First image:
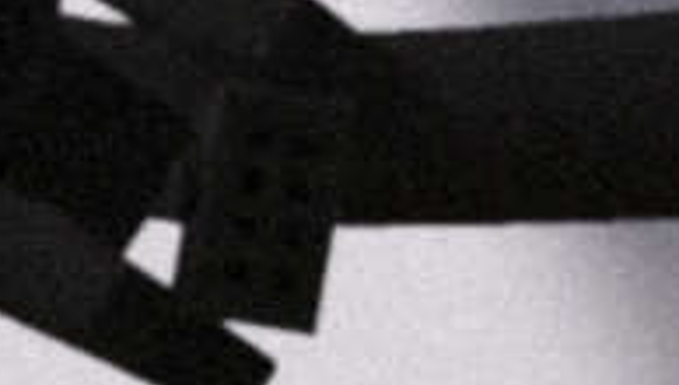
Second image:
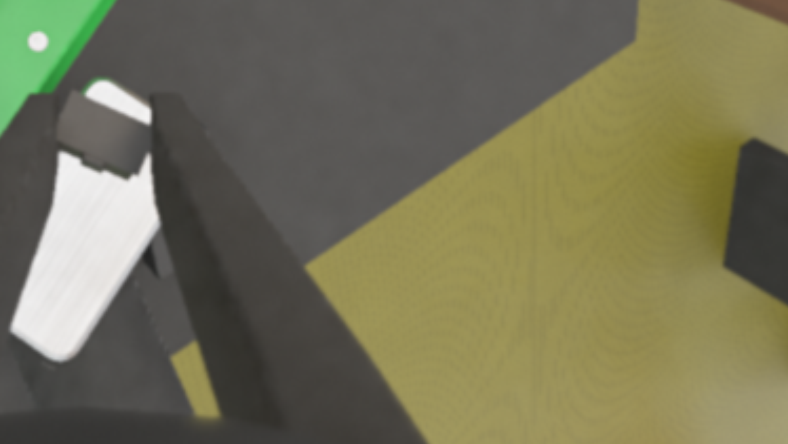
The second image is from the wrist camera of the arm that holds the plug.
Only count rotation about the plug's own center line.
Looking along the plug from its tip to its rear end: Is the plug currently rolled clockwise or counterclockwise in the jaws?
Counterclockwise
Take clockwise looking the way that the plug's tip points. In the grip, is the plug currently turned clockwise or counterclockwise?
Clockwise
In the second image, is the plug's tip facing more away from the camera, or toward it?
Away
